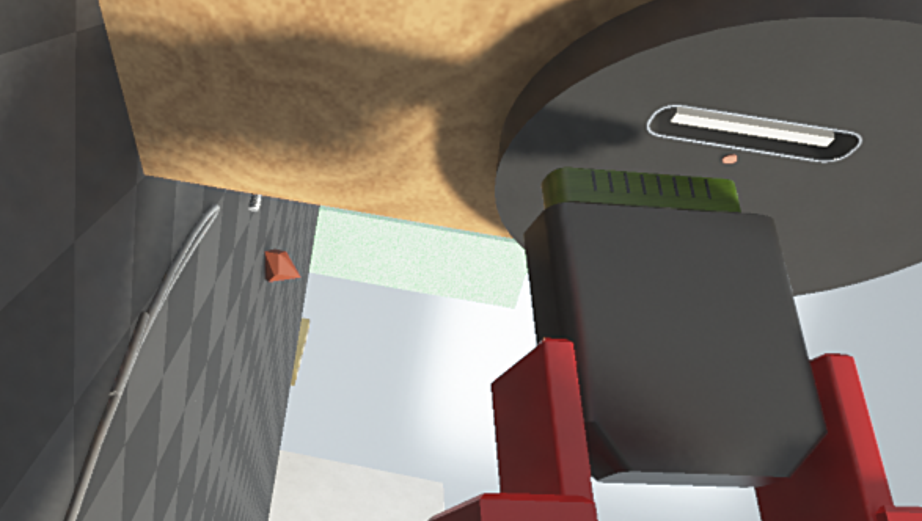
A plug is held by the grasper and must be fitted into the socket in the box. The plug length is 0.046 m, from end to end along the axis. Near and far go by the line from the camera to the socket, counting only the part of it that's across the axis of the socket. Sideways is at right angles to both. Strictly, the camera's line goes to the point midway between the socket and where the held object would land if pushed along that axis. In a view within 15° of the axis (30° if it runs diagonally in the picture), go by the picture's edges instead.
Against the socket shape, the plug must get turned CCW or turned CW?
CCW
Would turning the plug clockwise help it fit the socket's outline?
No.
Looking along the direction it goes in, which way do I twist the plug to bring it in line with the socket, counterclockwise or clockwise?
Twist it 7° counterclockwise.
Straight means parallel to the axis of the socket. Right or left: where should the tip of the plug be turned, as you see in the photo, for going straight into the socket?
right
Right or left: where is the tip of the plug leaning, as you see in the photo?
left
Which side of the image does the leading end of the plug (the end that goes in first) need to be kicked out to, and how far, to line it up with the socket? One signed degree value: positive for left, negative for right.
-9°
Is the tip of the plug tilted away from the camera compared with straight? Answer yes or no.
no
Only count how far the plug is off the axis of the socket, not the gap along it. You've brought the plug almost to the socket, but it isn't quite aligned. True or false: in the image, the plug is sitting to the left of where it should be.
True
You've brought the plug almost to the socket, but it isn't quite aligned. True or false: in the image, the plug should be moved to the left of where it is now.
False
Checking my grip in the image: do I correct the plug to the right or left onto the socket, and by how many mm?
Right, 15.8 mm
